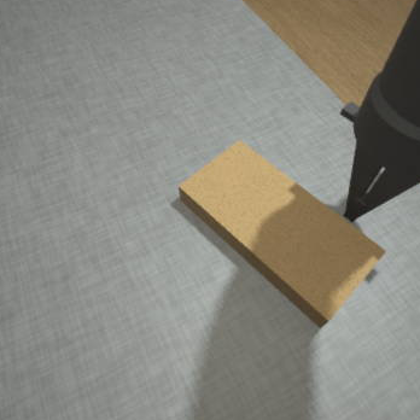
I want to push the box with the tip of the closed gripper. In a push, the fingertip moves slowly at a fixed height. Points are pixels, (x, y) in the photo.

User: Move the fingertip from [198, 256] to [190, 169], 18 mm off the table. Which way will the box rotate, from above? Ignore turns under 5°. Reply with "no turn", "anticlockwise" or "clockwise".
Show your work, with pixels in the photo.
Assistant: In the photo, it goes mostly up.
The center of mass is at [275, 223].
The push's line passes left of the center of mass.
Pushing up, left of the center of mass, turns it clockwise.
Answer: clockwise
